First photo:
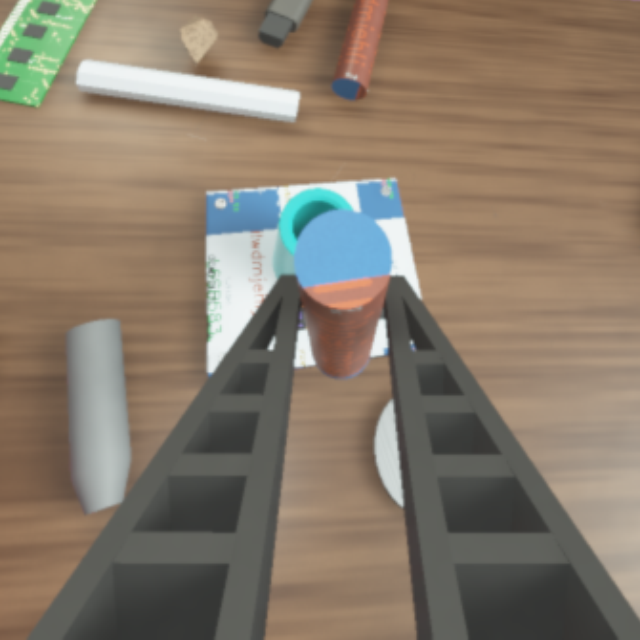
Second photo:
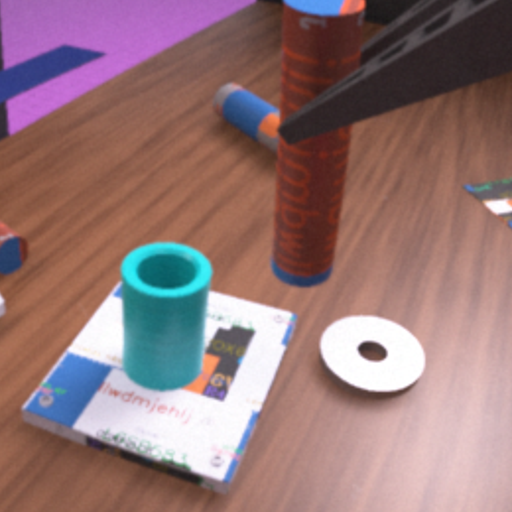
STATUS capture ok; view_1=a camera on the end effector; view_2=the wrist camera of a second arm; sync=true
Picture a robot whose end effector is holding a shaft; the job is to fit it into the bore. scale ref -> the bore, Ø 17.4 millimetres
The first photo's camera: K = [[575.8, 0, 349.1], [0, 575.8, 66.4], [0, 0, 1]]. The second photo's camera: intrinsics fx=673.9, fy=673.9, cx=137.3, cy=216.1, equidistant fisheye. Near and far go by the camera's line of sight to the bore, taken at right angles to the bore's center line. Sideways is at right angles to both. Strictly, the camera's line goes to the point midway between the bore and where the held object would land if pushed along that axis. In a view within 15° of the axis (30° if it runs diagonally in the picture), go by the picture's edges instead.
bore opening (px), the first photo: (319, 224)
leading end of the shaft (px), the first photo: (341, 345)
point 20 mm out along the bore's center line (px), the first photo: (327, 200)
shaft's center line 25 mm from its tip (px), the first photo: (341, 323)
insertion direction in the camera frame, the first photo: [-0.16, 0.58, 0.80]
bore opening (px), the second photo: (166, 267)
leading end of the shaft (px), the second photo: (301, 265)
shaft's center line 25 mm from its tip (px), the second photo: (310, 188)
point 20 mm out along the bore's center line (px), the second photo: (168, 208)
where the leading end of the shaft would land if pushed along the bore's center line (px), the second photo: (294, 302)
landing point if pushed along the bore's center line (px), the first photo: (334, 353)

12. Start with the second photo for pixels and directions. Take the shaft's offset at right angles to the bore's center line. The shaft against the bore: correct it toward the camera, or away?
away

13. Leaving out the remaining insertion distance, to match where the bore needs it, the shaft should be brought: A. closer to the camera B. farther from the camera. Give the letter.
B

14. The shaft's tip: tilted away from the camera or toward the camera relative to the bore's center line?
away

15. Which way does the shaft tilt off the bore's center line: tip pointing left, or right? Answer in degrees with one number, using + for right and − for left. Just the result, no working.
4

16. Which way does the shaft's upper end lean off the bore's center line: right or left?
left
